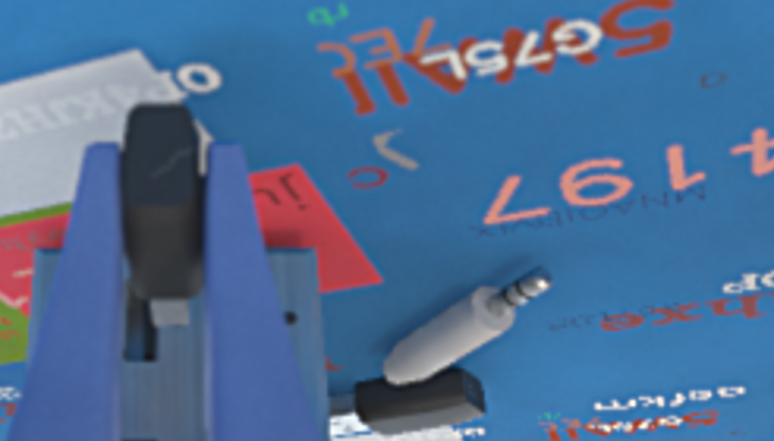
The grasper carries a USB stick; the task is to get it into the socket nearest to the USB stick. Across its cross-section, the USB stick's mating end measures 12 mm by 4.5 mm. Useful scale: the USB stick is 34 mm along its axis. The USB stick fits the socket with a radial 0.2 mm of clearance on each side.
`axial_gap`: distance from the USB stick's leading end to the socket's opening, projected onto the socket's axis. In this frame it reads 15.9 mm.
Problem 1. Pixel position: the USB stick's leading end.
(171, 280)
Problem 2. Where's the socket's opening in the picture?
(141, 318)
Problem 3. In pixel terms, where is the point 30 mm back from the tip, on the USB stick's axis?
(160, 172)
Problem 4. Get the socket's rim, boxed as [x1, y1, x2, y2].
[123, 277, 159, 361]
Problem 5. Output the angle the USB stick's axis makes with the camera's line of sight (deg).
22 degrees
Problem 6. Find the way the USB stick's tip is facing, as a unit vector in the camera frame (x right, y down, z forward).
[0.04, 0.52, 0.86]
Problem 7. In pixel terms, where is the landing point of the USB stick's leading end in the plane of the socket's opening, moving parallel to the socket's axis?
(170, 325)
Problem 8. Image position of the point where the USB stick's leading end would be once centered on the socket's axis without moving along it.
(139, 273)
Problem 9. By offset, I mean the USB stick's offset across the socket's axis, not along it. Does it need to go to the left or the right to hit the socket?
left
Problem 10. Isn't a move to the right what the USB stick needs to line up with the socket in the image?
No
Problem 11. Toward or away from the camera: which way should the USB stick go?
Away from the camera
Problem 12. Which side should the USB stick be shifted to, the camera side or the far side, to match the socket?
The far side, 1 mm.
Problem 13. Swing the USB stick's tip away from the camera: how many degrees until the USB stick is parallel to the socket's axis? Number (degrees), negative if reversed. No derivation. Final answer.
-1
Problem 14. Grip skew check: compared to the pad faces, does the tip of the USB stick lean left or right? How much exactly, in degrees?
right, 2 degrees
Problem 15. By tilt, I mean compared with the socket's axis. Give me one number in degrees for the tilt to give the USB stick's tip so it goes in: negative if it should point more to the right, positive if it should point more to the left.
+2°
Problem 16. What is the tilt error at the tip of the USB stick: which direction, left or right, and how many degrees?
Right, 2°
